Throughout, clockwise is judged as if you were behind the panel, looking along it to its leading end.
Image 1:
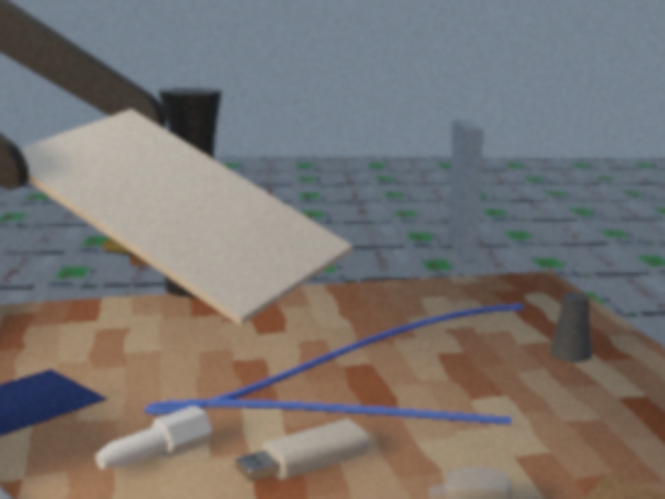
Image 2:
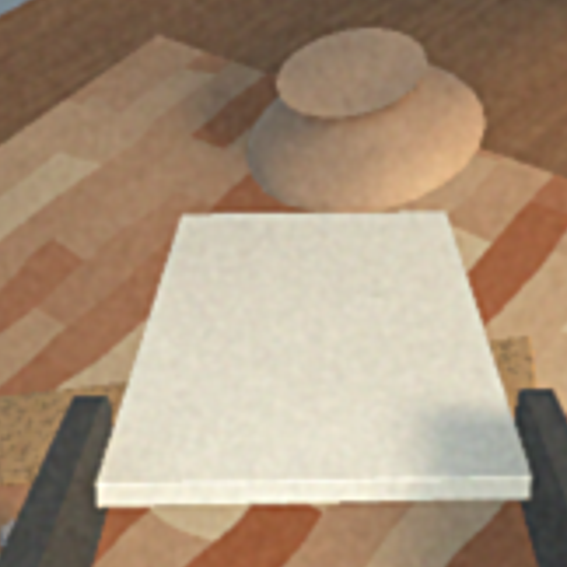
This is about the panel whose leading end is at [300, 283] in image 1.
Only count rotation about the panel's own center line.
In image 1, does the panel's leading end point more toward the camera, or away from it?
toward
